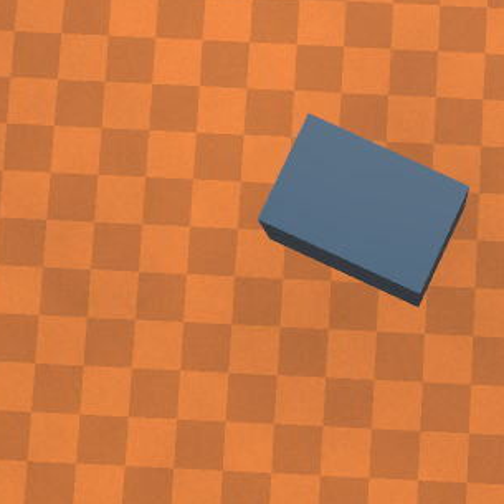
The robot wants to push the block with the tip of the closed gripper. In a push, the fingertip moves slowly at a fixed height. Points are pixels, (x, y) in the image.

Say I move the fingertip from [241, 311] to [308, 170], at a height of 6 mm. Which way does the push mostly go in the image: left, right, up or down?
up

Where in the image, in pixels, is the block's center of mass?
[365, 213]

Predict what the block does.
It slides, and turns clockwise by about 50° (seen from above).
